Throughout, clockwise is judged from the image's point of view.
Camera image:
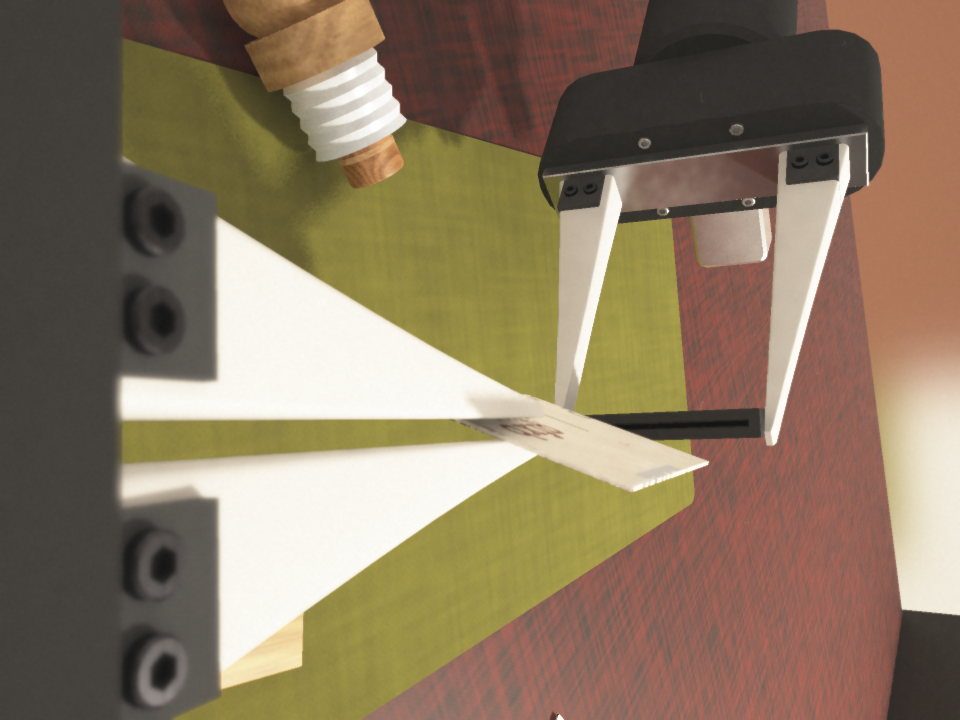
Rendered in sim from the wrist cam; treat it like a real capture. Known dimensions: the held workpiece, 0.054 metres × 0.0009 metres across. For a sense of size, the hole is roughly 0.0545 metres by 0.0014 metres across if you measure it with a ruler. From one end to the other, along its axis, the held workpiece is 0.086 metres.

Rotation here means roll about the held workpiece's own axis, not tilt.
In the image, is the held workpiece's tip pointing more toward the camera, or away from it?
Away
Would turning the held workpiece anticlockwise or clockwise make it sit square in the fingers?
Anticlockwise
